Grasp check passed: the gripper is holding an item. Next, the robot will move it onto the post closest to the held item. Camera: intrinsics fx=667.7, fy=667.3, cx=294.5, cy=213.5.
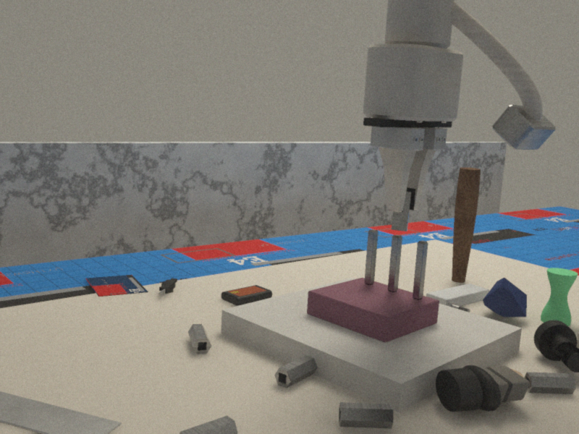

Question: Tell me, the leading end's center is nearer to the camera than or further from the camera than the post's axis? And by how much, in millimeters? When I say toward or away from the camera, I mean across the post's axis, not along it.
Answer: Can't tell exactly from this view: somewhere between 9.0 mm nearer and 9.0 mm further. A closer look or another angle would help.
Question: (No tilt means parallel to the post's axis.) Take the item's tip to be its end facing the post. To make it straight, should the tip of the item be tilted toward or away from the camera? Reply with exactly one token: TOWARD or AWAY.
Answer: AWAY
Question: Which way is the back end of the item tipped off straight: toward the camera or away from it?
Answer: The back end is tipped away from the camera.
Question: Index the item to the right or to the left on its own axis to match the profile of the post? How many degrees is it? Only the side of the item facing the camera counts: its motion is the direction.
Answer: Can't tell exactly from this view: probably between 7° left and 21° right. A closer look or another angle would help.
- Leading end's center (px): (399, 230)
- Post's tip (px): (397, 235)
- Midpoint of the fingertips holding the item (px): (402, 210)
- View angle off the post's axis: 78°
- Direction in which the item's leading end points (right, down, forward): [-0.11, 0.99, 0.01]
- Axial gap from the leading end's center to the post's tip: 4.9 mm
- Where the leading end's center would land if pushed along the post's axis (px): (398, 236)
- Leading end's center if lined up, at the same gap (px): (397, 229)
